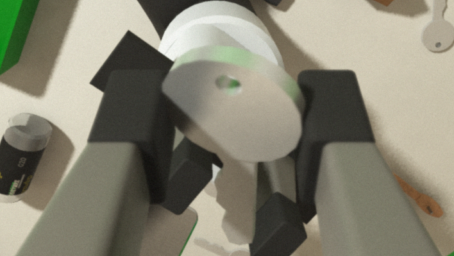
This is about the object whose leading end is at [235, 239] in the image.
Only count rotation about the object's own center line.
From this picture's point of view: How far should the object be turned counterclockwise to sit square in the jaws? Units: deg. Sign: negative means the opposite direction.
17

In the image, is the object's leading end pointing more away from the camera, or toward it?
away

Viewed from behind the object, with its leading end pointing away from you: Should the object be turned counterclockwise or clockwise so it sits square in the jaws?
counterclockwise
